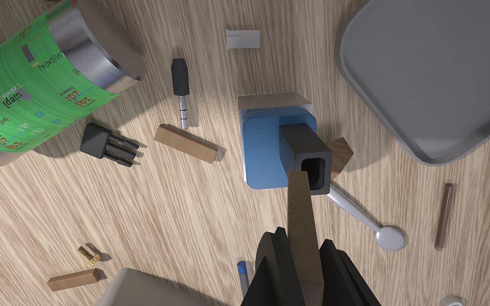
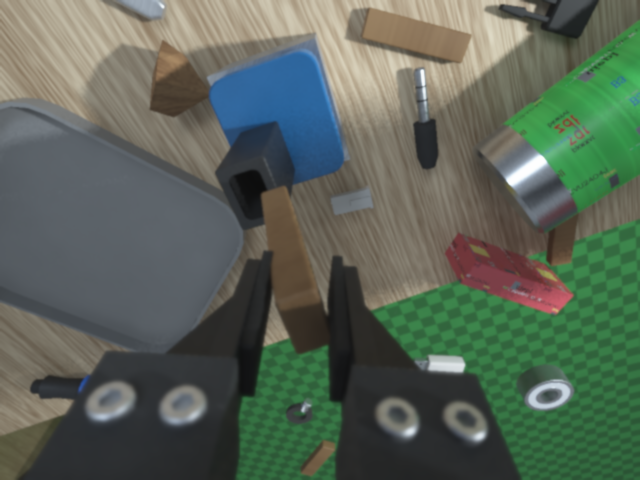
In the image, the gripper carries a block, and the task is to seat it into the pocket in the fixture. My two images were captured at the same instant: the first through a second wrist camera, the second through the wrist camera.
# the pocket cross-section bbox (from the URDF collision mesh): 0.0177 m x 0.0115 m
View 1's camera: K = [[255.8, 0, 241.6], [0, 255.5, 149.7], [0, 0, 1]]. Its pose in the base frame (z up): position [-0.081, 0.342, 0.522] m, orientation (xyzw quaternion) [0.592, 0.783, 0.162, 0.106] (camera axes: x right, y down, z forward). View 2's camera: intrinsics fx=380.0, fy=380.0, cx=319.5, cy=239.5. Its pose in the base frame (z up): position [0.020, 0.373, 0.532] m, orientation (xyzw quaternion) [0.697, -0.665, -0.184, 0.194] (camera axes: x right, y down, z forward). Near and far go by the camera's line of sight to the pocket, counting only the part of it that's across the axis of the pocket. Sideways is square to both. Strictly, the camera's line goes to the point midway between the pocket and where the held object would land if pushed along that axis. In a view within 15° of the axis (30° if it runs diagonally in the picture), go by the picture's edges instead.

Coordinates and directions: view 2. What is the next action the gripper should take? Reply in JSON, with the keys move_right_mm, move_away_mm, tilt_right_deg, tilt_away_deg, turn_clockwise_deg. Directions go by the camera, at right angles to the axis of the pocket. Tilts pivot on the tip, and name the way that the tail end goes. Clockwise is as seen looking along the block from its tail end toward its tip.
{"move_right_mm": -9.9, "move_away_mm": 4.2, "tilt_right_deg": -9, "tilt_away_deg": 6, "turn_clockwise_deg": -2}
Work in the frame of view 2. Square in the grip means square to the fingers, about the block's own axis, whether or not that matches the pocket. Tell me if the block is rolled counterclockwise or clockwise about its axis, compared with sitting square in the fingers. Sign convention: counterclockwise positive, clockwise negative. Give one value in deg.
20.9
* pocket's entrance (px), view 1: (312, 174)
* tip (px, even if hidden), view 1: (297, 184)
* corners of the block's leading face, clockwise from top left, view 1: (289, 171), (305, 171), (304, 197), (288, 196)
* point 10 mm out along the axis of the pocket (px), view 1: (319, 185)
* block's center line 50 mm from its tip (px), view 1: (303, 282)
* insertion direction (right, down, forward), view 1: [-0.03, -0.38, 0.93]
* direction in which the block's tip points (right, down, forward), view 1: [0.16, -0.39, 0.91]
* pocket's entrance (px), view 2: (252, 195)
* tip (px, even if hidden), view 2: (280, 209)
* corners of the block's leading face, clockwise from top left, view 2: (262, 194), (283, 186), (296, 223), (276, 229)
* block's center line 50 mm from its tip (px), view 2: (302, 305)
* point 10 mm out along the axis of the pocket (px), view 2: (247, 208)
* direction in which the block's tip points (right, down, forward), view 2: [-0.18, -0.46, 0.87]
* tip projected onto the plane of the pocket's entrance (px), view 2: (283, 193)
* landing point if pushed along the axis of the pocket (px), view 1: (291, 172)
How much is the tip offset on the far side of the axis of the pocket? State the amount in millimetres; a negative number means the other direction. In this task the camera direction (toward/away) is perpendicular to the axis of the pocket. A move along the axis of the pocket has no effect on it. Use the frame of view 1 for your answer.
-6.5
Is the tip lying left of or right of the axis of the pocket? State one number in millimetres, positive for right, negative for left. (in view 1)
-8.5
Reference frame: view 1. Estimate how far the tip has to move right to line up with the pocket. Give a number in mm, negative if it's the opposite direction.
8.5
